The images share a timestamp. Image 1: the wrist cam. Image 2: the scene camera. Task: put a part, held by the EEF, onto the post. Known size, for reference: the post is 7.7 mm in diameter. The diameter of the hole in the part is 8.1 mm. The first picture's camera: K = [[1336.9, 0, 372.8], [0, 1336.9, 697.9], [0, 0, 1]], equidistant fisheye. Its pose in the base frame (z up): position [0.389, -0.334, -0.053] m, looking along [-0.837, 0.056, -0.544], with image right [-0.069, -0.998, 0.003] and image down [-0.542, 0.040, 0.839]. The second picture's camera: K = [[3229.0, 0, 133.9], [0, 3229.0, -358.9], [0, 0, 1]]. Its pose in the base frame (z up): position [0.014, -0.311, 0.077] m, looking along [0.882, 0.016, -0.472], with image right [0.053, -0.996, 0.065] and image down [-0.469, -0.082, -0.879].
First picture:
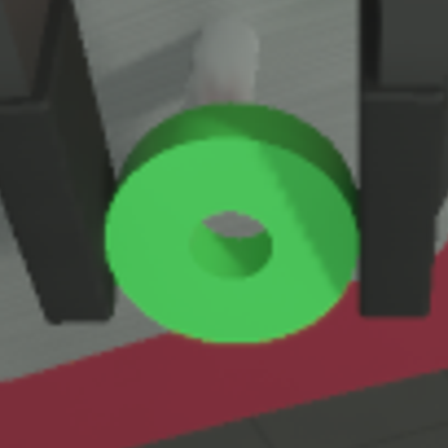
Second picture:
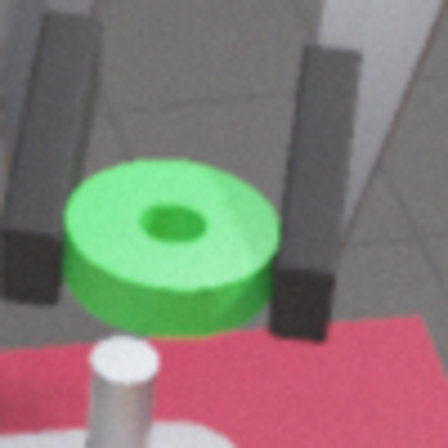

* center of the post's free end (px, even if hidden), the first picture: [208, 162]
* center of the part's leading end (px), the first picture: [236, 205]
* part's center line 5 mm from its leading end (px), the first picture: [232, 233]
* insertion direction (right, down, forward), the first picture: [0.00, -0.84, 0.54]
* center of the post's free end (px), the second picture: [125, 359]
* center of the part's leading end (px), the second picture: [168, 275]
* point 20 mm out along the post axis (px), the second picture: [136, 224]
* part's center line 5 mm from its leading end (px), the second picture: [171, 239]
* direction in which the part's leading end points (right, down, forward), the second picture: [-0.07, 0.90, 0.43]
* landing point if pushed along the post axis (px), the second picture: [161, 351]
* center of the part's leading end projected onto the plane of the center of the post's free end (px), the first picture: [244, 143]

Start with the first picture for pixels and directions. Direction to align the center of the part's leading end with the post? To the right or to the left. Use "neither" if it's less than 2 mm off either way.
left

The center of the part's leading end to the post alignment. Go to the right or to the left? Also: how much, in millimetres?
left, 4 mm

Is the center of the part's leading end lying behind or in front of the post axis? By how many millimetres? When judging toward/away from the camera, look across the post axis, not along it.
in front, 3 mm

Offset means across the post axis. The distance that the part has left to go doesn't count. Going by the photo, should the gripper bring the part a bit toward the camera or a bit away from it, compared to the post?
A bit away from the camera, 3 mm.

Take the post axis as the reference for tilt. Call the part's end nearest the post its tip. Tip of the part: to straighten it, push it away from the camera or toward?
Toward

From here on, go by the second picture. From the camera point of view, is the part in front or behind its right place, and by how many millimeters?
Behind, 2 mm

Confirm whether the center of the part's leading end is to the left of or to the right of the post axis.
right

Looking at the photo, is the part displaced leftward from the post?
No
